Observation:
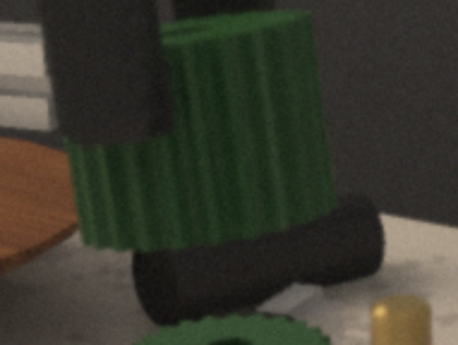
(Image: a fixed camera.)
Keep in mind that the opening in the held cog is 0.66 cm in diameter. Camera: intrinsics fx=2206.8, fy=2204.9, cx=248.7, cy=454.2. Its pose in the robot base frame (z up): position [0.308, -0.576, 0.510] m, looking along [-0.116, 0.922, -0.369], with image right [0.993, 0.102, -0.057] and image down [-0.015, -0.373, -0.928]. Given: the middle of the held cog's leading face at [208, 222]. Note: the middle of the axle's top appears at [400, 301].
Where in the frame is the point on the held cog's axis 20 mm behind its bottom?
[180, 33]

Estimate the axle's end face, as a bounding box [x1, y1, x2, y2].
[376, 294, 424, 309]

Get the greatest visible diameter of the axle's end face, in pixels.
49 px

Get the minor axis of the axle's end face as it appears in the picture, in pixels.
15 px

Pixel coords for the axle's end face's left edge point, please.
[375, 303]

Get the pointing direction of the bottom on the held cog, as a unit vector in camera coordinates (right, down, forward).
[0.14, 0.95, 0.27]

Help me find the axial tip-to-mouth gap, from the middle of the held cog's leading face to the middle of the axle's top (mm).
2 mm

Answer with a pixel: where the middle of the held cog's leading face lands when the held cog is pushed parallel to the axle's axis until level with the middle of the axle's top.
[210, 239]

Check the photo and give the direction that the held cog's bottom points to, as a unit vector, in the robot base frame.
[0.10, -0.09, -0.99]

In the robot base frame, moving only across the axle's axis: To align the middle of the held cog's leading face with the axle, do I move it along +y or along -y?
-y

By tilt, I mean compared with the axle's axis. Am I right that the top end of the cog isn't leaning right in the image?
Yes

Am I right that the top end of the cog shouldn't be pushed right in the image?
No

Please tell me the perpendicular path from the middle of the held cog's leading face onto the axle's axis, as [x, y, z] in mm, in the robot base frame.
[21.2, -23.2, 0.0]

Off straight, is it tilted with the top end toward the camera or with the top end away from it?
Top away

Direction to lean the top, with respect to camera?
Toward the camera.

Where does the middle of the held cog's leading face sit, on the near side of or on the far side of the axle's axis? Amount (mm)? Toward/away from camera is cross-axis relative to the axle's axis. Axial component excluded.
far side, 25 mm

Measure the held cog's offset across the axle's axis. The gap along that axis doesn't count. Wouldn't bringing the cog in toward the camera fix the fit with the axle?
Yes

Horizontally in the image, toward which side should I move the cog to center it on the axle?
The right.

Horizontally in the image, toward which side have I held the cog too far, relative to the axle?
The left.
